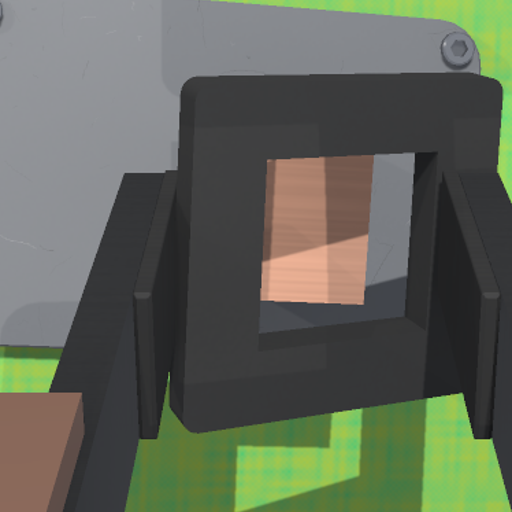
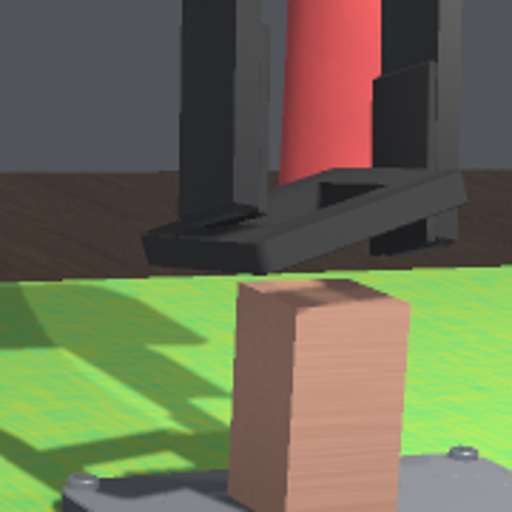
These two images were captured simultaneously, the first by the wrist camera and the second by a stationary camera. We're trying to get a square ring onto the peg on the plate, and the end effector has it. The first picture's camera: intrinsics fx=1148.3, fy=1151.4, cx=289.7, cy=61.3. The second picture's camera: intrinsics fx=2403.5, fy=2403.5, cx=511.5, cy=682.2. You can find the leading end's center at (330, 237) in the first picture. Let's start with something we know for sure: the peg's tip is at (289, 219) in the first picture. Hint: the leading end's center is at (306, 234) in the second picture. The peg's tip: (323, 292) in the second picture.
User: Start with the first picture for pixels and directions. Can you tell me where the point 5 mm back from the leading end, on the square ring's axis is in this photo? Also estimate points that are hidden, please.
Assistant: (346, 246)

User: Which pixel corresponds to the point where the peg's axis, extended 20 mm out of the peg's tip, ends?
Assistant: (313, 238)

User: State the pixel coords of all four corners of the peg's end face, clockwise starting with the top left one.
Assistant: (214, 132), (374, 142), (363, 304), (202, 297)

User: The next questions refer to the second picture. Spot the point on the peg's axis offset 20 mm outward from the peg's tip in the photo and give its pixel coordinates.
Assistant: (329, 189)

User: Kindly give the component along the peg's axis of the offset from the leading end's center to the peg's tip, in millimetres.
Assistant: 11.3 mm

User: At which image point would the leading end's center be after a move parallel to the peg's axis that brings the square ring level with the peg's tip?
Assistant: (302, 292)

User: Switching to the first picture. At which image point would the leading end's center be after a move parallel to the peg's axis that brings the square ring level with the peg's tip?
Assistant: (315, 226)

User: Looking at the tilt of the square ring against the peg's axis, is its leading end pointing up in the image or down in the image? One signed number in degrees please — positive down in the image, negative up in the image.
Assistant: -8

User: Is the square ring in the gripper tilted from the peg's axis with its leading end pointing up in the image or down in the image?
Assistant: up

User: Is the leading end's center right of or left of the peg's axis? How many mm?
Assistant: right, 4.1 mm

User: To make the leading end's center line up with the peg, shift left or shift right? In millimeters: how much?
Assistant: left, 4.1 mm

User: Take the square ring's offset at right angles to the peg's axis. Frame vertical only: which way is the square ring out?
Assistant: Toward the bottom

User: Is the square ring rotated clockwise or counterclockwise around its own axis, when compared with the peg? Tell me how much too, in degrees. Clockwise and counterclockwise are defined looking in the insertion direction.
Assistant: counterclockwise, 4 deg

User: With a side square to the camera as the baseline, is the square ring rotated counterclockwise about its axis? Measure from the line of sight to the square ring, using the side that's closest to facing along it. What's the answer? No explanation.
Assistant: yes
